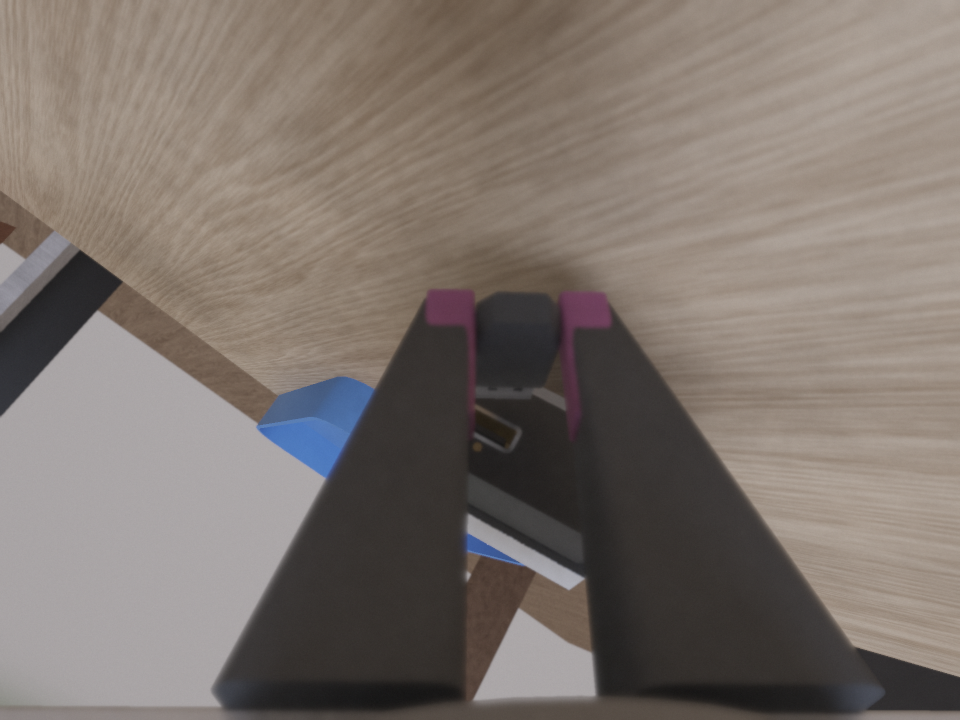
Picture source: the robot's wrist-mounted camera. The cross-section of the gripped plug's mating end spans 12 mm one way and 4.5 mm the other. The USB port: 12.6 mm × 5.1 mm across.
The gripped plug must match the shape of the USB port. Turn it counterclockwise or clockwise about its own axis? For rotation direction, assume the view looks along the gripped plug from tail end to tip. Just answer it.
Clockwise

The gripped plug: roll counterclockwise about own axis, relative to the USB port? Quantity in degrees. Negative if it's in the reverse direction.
+28
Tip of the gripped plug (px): (503, 389)
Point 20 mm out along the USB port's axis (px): (493, 395)
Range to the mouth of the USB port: 15.7 cm

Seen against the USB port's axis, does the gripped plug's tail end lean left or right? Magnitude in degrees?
Right, 1 degree
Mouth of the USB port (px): (488, 427)
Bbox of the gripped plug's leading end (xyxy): [475, 378, 530, 399]

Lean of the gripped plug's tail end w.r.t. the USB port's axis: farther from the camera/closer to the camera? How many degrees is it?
Closer, 1 degree
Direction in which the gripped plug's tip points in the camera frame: [-0.05, 0.40, 0.91]
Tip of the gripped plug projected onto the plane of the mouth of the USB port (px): (499, 407)

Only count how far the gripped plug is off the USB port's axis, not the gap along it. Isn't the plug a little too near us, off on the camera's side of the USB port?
No

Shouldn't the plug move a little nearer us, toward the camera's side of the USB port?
Yes
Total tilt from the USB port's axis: 1 degree
